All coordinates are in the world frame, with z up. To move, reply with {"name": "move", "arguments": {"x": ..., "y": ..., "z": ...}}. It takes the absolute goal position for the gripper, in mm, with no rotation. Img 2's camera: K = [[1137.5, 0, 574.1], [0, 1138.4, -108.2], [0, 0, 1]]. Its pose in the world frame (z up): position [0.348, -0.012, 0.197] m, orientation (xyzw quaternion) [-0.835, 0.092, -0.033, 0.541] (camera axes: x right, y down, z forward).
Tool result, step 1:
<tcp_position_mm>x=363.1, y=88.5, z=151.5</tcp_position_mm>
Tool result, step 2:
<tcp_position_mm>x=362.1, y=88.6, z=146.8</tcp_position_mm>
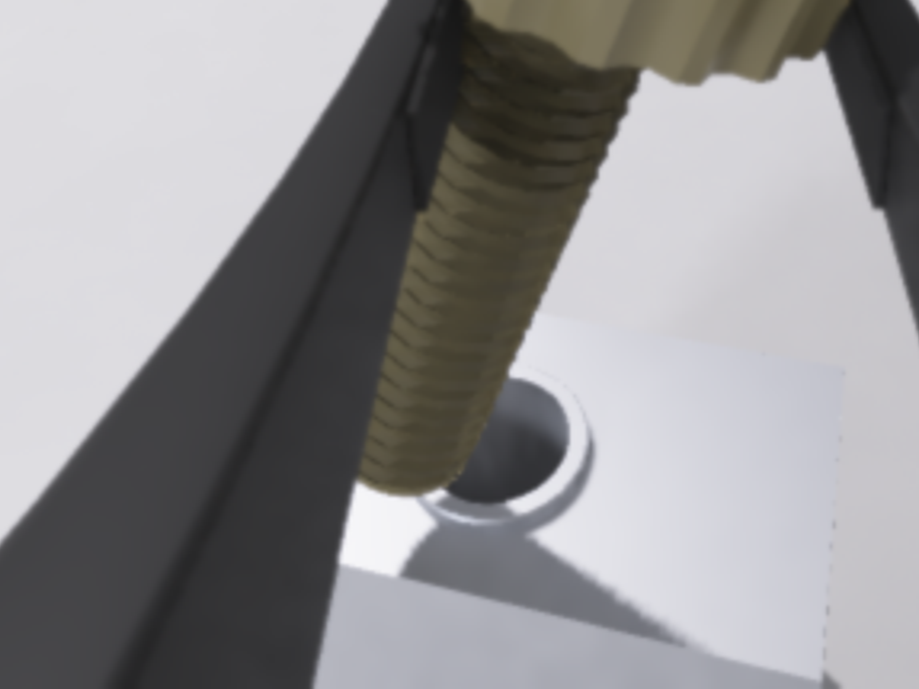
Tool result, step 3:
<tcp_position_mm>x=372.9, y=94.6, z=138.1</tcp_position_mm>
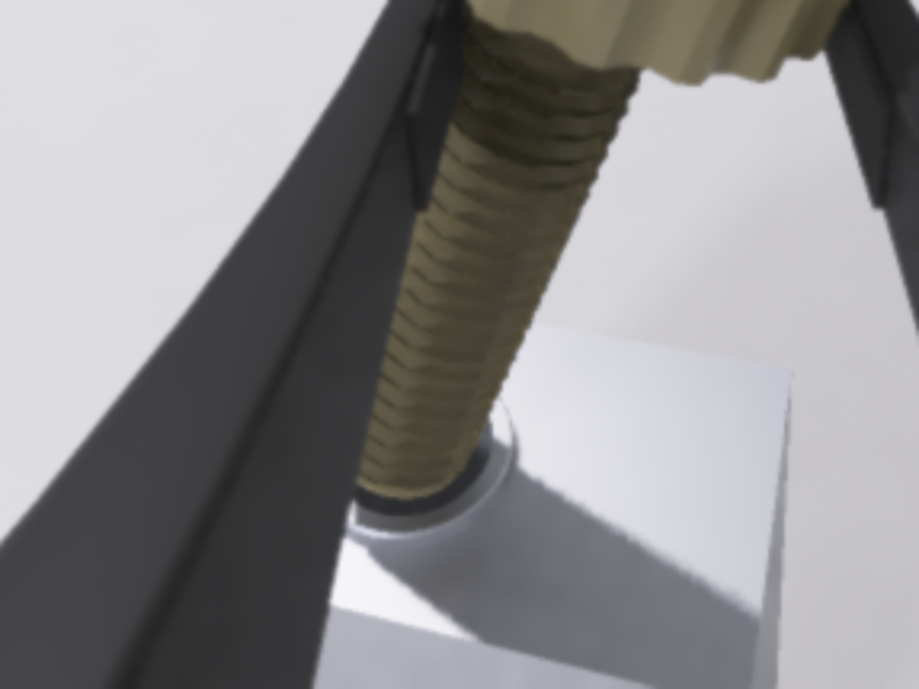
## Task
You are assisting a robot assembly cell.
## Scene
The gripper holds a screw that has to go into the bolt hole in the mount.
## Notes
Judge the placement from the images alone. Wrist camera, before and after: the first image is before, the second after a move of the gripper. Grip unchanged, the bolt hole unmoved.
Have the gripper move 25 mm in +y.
{"name": "move", "arguments": {"x": 372.9, "y": 119.6, "z": 138.1}}
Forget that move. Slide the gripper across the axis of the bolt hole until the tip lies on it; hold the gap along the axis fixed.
{"name": "move", "arguments": {"x": 374.4, "y": 96.4, "z": 138.1}}
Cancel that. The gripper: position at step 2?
x=362.1, y=88.6, z=146.8
